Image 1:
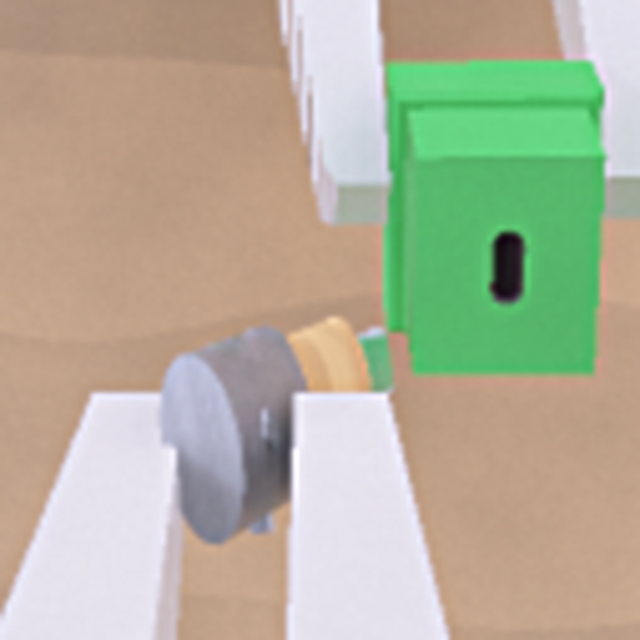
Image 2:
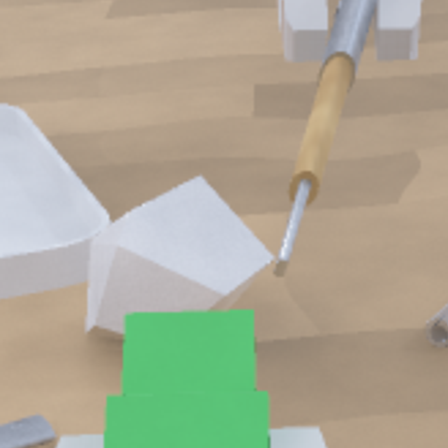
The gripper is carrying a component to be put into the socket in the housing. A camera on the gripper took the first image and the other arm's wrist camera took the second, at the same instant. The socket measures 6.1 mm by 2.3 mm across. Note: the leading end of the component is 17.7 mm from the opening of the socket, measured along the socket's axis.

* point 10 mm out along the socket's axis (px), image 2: [194, 306]
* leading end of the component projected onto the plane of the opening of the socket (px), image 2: [283, 368]

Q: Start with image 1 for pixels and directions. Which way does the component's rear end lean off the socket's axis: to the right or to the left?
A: left

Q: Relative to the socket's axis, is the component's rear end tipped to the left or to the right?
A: left
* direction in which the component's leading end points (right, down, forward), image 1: [0.26, -0.20, 0.94]

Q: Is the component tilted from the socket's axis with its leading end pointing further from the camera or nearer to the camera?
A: further
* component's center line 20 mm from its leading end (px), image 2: [316, 144]
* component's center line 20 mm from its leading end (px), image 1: [318, 392]
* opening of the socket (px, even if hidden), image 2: [193, 364]

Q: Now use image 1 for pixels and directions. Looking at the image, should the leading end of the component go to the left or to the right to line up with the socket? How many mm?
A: 11.5 mm right

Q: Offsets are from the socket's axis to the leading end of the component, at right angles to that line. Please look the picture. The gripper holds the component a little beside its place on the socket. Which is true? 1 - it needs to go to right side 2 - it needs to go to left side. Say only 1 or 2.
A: 1
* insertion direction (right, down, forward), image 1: [-0.01, -0.46, 0.89]
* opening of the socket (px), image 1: [507, 268]
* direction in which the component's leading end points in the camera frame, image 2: [-0.27, 0.92, -0.28]
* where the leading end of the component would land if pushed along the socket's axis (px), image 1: [372, 282]

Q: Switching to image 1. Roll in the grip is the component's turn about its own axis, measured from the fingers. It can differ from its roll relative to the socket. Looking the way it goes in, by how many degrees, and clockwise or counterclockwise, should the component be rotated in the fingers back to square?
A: It should be rotated 10° clockwise back to square.
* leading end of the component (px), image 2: [280, 268]
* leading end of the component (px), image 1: [381, 361]

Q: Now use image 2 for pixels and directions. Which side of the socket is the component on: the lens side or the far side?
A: the far side
